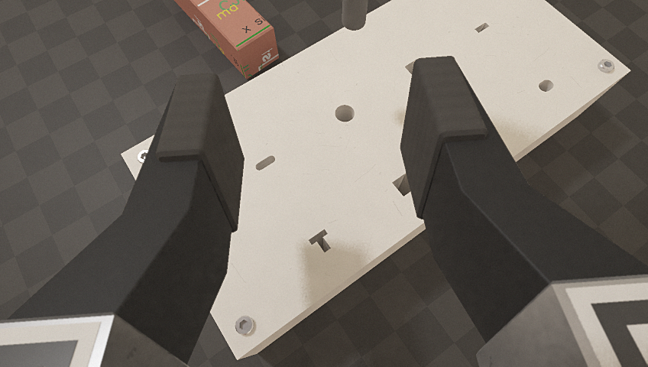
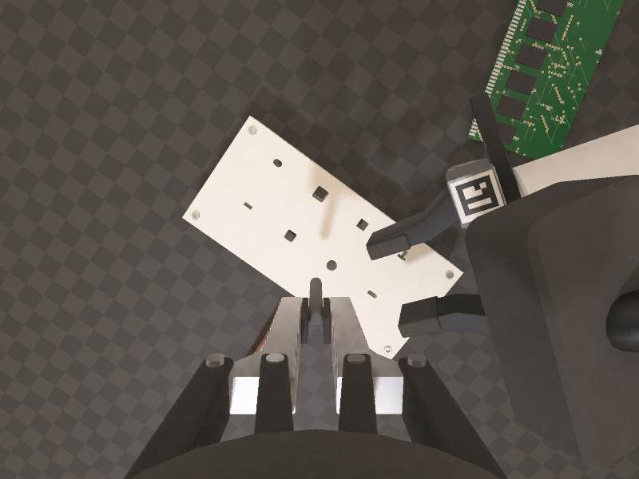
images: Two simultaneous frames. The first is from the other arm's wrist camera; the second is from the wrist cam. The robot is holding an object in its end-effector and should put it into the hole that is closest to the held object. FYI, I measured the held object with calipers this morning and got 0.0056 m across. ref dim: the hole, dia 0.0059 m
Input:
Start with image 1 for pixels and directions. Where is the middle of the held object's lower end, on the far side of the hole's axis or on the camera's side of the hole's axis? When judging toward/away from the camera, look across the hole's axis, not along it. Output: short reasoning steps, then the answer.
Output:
Image 1: tip at (353, 23), hole at (344, 113)
Image 2: tip at (315, 282), hole at (331, 265)
Let g be the gap along the axis, d the offset away from image 1's camera, and s the offset to the right in image 1
s ≈ 0.4 mm
In image 1 it looks 21.1 mm out along the axis: 0.53 g + 0.85 d = 21.1
In image 2 it looks -7.9 mm across the axis (right is positive): -0.98 d - 0.2 s = -7.9
Solving: g = 27.0 mm, d = 8.0 mm
=> Far side
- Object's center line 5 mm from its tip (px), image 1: (354, 7)
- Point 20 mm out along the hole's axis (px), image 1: (348, 70)
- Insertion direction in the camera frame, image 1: [0.01, 0.36, 0.93]
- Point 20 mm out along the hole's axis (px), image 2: (332, 275)
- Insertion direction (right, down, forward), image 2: [0.03, -0.18, 0.98]
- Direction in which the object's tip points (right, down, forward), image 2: [0.00, -0.18, 0.98]
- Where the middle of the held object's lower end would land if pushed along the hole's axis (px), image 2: (317, 268)
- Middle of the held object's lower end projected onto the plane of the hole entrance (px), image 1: (347, 90)

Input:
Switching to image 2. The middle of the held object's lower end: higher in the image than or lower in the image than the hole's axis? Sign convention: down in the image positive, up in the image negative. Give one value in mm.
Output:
1.5
